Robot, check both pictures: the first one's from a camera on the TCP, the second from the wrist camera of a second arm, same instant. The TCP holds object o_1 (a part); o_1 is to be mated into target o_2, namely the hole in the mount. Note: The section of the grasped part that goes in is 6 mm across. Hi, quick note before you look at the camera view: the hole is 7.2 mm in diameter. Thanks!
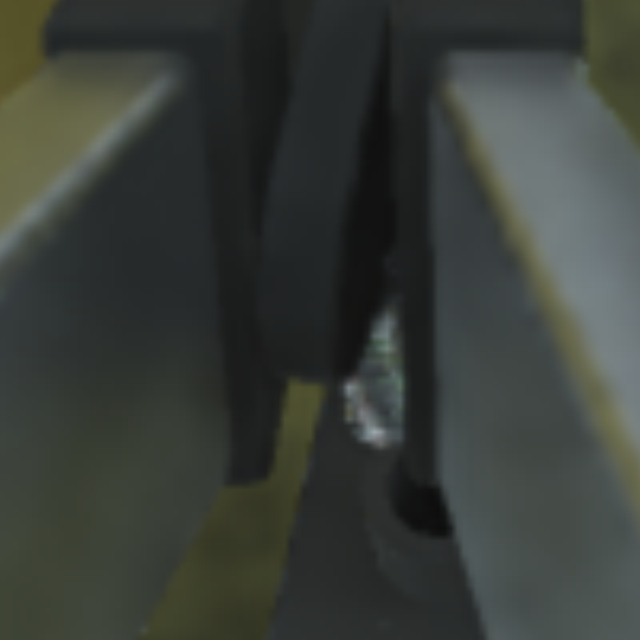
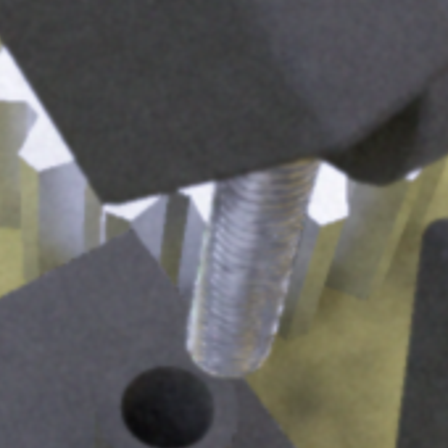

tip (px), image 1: (393, 407)
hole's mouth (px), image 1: (438, 486)
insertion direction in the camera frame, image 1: [0.00, 0.43, 0.90]
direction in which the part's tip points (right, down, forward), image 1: [0.00, 0.43, 0.90]
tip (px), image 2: (227, 342)
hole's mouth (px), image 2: (167, 407)
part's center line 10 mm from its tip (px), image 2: (245, 266)
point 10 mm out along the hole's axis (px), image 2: (178, 343)
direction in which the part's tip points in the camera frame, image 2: [-0.01, 0.41, 0.91]
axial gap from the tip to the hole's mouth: 10 mm
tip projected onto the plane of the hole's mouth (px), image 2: (213, 408)
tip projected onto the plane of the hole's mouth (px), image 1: (402, 454)
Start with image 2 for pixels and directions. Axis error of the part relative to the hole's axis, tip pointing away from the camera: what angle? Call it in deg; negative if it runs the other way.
0
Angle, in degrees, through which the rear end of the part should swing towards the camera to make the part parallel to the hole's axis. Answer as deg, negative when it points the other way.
0
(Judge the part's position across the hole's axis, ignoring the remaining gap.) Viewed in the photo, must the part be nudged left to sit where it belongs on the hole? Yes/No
Yes
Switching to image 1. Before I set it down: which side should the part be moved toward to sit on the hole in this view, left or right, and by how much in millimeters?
Right, 2 millimeters
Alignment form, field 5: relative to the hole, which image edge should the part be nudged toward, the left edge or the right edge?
Right edge
